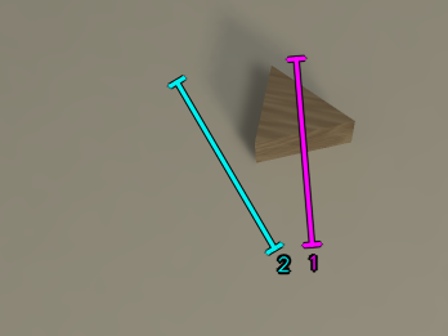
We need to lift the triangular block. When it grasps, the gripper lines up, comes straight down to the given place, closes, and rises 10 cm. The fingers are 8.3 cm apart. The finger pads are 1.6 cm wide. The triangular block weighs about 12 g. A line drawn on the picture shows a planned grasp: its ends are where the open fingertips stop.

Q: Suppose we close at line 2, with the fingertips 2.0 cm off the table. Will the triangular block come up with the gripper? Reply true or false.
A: false
